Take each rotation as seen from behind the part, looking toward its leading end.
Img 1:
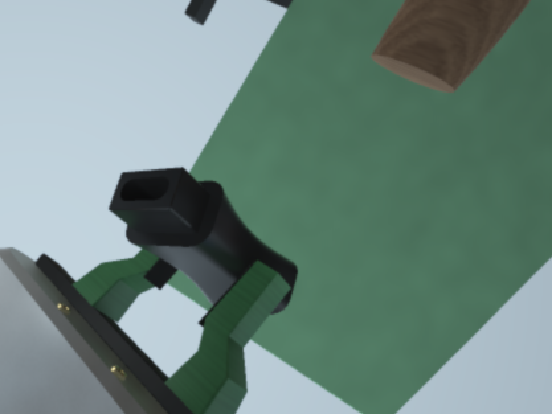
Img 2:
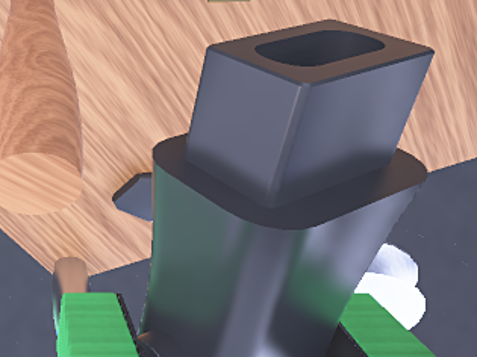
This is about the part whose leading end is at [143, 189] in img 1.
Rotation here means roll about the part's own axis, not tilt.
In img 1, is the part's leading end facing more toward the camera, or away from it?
toward

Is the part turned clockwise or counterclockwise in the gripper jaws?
clockwise
